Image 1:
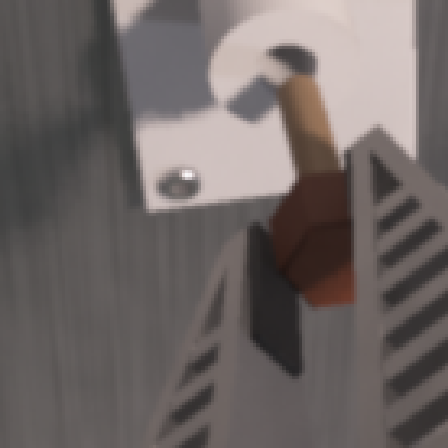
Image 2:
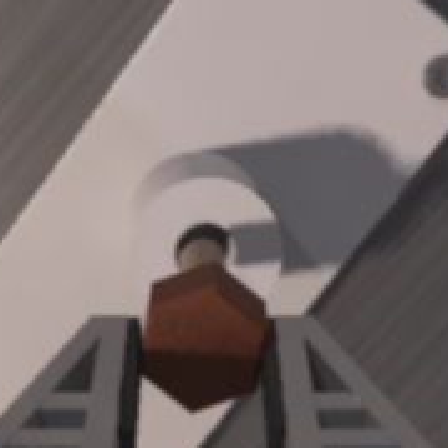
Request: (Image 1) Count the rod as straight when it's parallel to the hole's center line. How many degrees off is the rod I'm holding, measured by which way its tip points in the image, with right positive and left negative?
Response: -2°

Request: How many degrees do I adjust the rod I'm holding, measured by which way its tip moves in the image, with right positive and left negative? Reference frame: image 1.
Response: 2°

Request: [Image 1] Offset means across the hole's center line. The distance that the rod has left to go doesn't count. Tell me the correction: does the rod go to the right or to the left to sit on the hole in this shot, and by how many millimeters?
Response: To the left, 0.9 millimeters

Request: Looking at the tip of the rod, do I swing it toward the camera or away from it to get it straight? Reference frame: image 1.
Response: Toward
